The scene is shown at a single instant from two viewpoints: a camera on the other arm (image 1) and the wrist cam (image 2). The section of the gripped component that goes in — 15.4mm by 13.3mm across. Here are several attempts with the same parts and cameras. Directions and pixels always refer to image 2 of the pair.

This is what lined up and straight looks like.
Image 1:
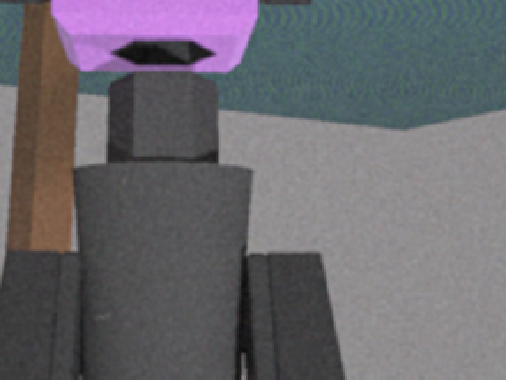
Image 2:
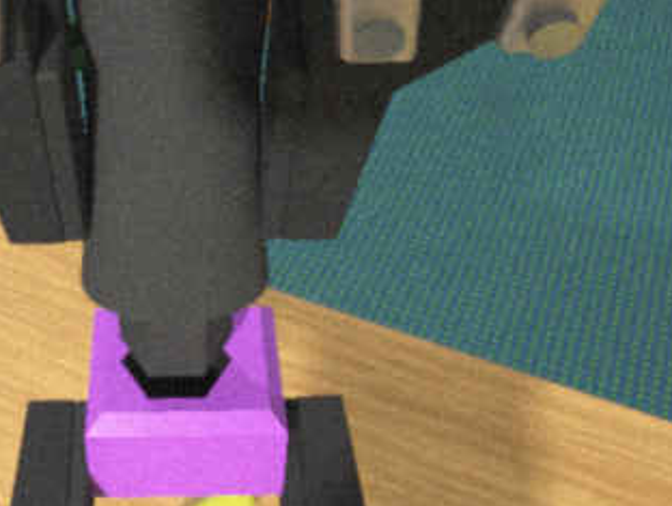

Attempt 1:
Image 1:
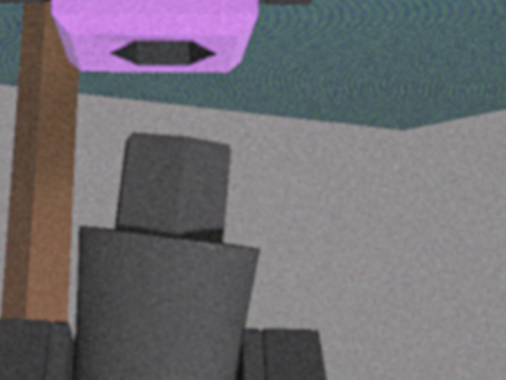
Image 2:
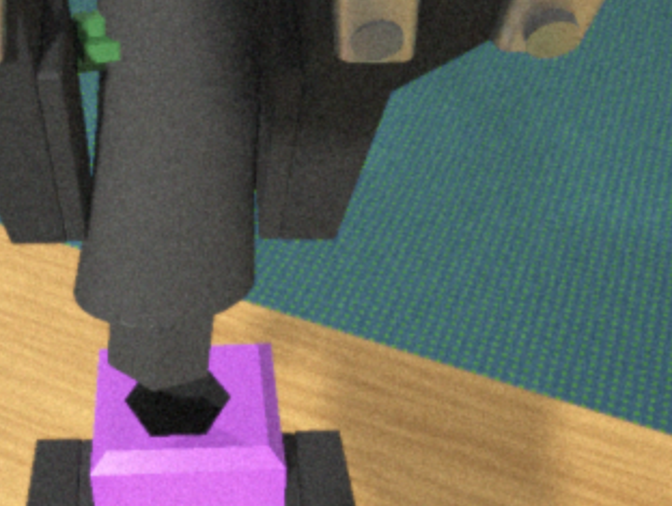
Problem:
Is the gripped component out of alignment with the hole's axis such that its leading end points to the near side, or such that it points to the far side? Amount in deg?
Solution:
4 degrees to the near side
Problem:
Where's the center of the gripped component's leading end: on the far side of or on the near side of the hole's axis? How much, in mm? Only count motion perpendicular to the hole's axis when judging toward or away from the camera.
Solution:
3 mm to the near side
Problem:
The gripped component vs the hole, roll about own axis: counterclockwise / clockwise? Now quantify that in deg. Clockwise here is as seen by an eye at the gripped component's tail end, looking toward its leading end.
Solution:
23 degrees counterclockwise
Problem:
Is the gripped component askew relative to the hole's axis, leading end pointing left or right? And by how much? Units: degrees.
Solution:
6 degrees left
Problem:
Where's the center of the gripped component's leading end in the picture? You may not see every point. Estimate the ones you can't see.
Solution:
(160,353)
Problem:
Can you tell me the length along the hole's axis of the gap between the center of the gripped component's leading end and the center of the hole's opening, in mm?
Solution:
13

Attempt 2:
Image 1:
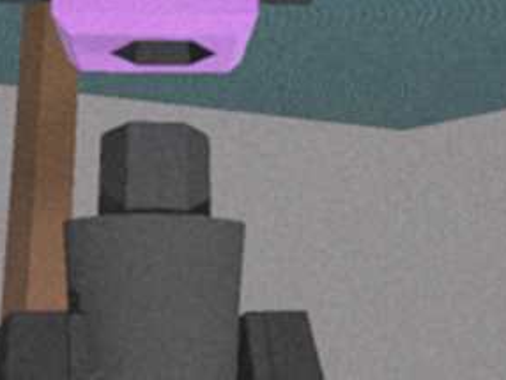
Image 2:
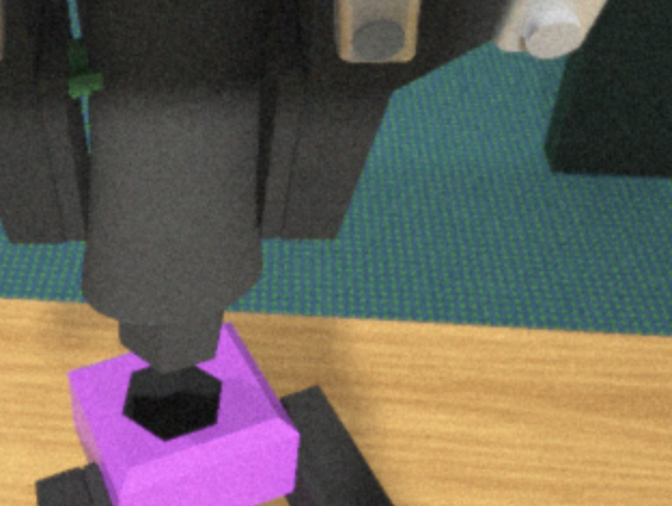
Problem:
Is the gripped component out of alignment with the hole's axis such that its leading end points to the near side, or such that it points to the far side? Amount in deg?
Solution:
4 degrees to the far side
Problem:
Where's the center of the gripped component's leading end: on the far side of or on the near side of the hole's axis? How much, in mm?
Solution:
3 mm to the far side
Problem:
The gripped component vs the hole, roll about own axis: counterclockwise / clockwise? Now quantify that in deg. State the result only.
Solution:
2 degrees clockwise
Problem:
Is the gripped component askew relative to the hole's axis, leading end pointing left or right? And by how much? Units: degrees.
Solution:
1 degree left
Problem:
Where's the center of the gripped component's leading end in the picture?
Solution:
(172,331)
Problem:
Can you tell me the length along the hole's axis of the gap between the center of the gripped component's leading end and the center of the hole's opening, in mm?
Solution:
11

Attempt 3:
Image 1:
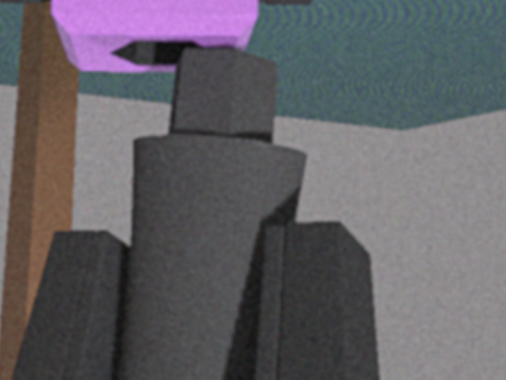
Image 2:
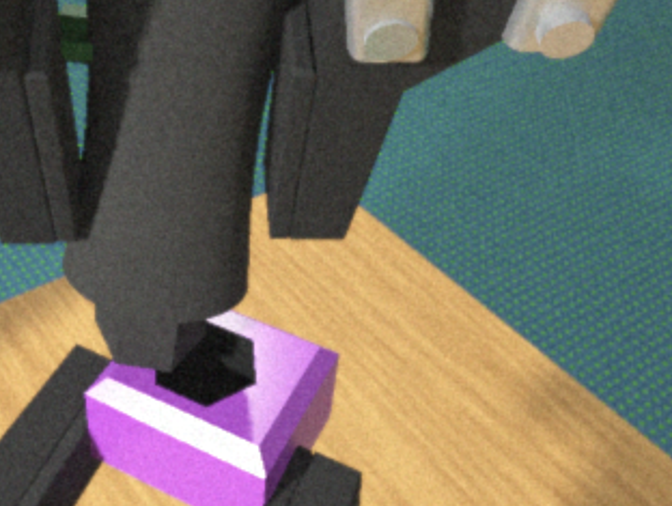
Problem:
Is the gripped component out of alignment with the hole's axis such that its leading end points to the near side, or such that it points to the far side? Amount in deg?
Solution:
4 degrees to the far side
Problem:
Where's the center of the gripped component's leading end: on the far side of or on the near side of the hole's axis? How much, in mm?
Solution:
5 mm to the far side
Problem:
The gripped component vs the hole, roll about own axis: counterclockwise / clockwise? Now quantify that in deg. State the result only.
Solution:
24 degrees counterclockwise
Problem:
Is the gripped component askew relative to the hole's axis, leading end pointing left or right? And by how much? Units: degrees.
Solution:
6 degrees left
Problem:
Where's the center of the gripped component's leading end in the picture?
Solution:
(148,331)
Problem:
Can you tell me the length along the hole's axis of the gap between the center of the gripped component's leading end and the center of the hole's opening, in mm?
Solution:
1
